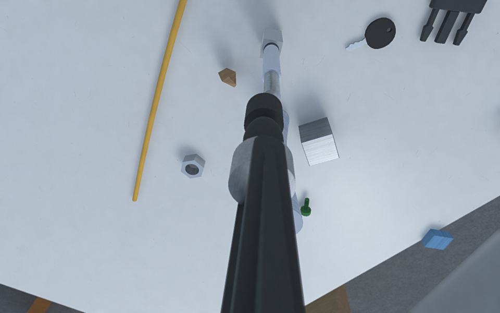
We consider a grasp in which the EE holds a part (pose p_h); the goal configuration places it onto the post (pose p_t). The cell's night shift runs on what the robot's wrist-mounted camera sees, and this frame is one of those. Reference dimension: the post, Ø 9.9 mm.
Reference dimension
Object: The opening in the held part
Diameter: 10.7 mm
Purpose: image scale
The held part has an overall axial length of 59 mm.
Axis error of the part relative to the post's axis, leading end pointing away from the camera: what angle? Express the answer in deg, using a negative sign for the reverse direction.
0
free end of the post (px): [271, 97]
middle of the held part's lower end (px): [264, 109]
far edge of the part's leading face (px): [264, 125]
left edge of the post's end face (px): [263, 97]
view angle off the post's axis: 24°
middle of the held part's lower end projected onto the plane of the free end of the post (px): [264, 95]
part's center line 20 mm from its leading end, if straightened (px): [263, 129]
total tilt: 0°
